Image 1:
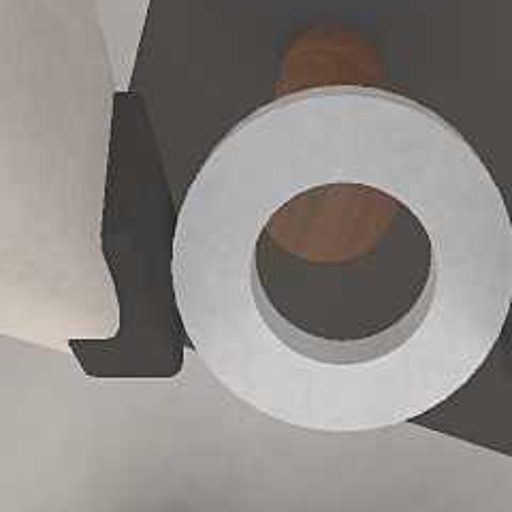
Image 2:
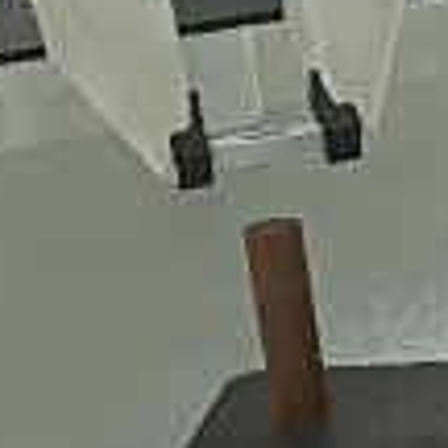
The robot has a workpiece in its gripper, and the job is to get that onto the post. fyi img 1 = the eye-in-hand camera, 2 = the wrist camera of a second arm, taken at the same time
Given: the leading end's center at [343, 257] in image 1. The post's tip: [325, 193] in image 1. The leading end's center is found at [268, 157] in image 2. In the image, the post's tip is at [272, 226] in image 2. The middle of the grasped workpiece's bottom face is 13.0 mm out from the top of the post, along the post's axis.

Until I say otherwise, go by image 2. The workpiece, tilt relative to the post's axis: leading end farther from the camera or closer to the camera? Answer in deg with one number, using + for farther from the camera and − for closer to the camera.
-5
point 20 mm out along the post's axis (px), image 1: [320, 302]
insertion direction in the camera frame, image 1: [0.00, -0.57, 0.82]
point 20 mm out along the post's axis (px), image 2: [255, 121]
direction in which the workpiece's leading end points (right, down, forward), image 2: [0.15, 0.98, 0.13]
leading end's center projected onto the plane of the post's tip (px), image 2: [279, 225]
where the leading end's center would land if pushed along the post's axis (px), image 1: [343, 193]
